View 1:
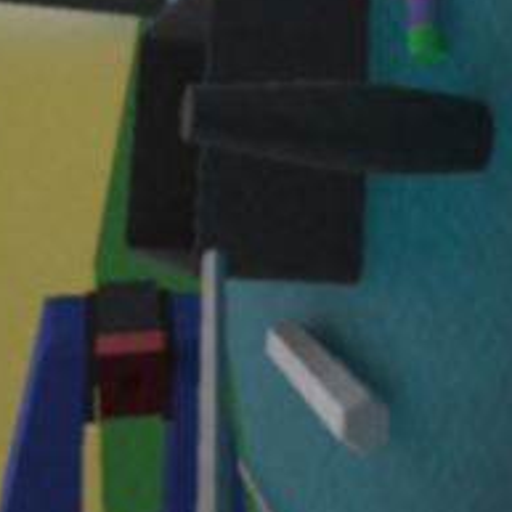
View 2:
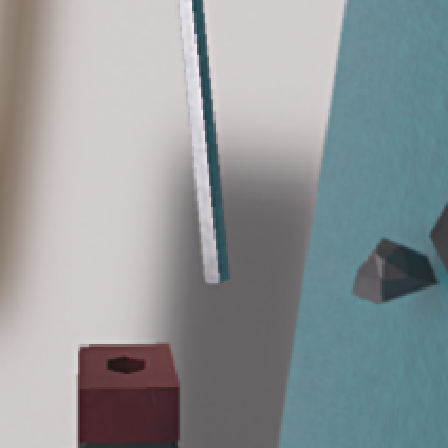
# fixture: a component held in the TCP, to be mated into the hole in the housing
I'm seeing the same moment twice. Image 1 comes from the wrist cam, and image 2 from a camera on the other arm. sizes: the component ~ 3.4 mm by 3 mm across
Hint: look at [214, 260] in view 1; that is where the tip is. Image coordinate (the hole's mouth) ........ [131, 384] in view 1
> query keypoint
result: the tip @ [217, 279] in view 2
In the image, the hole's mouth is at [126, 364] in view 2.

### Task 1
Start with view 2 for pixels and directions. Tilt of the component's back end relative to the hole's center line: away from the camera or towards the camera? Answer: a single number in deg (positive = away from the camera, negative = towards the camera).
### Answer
-2
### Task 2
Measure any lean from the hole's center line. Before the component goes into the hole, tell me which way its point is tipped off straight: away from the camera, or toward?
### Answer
Away
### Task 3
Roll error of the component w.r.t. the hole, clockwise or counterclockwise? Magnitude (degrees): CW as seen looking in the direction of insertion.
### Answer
Hard to tell from this view: somewhere between 10 degrees clockwise and 19 degrees counterclockwise. A closer look or another angle would help.
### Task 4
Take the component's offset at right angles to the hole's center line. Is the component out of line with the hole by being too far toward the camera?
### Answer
No
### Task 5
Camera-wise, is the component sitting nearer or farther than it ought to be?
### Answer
farther
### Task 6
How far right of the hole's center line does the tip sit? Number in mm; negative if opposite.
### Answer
10.0
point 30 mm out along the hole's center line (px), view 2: [127, 62]
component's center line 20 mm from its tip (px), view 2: [201, 119]
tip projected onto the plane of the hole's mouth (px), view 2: [217, 298]
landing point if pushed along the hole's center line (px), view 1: [212, 253]
